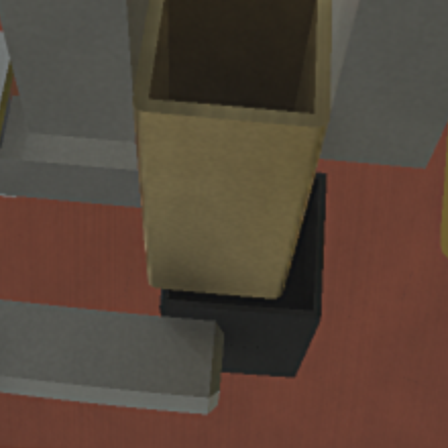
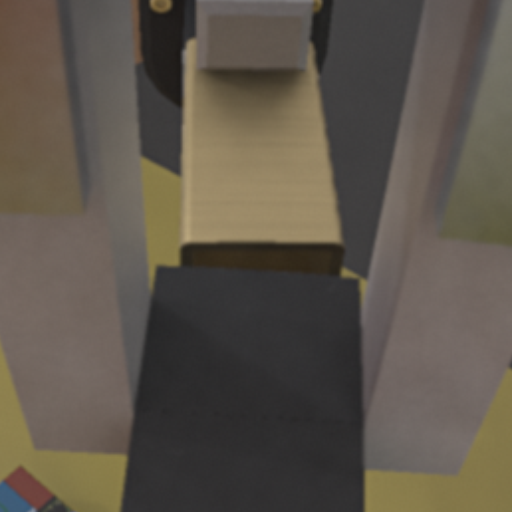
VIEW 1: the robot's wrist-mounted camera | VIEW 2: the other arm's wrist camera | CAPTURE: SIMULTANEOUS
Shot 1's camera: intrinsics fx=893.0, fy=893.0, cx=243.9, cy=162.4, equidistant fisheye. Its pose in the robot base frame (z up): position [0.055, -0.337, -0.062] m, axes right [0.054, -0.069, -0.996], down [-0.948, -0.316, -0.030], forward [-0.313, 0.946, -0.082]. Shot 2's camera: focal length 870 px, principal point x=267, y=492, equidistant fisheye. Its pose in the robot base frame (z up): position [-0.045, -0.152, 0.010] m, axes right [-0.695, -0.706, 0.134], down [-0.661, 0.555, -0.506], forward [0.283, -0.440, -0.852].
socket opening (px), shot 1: x=245, y=237
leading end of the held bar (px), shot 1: x=220, y=232
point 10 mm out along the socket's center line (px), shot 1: x=248, y=213
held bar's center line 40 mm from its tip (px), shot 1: x=234, y=77
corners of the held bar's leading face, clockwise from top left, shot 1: x=161, y=168, x=289, y=180, x=283, y=299, x=146, y=287
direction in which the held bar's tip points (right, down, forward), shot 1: [-0.06, 0.50, 0.86]
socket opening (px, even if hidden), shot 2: x=254, y=331
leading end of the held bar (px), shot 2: x=259, y=297
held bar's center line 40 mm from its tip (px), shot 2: x=249, y=112
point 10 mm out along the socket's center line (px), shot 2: x=258, y=274
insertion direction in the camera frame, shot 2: [-0.04, 0.88, -0.47]
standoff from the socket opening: 2 mm
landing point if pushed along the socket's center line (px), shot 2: x=258, y=312
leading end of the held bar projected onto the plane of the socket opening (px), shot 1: x=220, y=237
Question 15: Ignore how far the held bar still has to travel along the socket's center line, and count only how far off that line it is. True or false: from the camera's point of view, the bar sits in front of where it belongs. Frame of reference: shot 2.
True
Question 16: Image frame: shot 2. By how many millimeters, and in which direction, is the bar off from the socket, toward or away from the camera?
4 mm toward the camera
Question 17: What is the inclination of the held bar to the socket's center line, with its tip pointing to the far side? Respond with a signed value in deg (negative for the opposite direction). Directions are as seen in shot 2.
-1
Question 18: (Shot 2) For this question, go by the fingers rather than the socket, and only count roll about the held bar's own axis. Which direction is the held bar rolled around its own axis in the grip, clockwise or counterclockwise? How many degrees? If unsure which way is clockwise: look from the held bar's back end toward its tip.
0°
